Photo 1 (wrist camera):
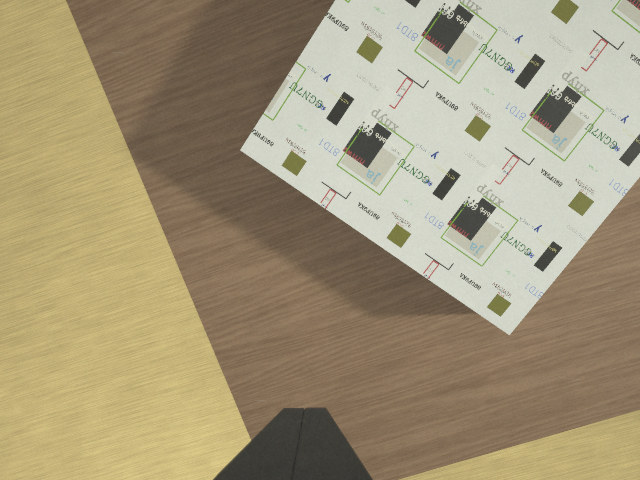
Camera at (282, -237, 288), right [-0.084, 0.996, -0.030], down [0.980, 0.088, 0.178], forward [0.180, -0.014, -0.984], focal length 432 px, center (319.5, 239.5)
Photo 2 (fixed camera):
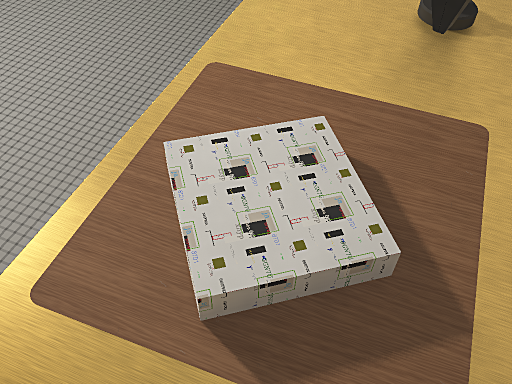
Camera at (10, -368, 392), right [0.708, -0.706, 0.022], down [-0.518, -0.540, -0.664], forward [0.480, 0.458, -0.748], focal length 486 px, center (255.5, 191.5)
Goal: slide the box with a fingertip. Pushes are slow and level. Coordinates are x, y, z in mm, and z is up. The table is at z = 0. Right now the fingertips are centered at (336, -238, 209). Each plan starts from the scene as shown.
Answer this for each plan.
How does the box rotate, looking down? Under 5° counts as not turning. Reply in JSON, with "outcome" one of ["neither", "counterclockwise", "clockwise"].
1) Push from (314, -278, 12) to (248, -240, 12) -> {"outcome": "clockwise"}
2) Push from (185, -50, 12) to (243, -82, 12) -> {"outcome": "clockwise"}
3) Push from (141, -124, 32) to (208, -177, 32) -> {"outcome": "counterclockwise"}
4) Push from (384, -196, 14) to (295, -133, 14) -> {"outcome": "counterclockwise"}
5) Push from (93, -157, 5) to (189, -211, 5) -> {"outcome": "counterclockwise"}
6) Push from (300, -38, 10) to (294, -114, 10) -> {"outcome": "clockwise"}
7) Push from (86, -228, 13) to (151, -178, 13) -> {"outcome": "clockwise"}
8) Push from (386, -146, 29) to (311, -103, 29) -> {"outcome": "counterclockwise"}
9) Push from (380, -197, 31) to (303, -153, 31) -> {"outcome": "counterclockwise"}
